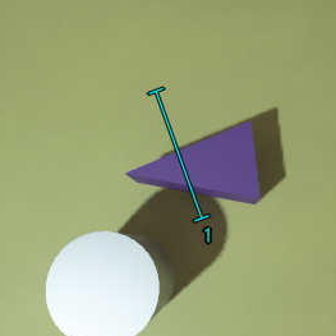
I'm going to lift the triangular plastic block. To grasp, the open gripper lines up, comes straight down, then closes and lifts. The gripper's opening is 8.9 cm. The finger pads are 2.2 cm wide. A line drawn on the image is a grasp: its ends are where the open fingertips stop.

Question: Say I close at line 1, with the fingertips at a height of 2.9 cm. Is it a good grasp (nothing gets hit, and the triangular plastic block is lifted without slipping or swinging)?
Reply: Yes.
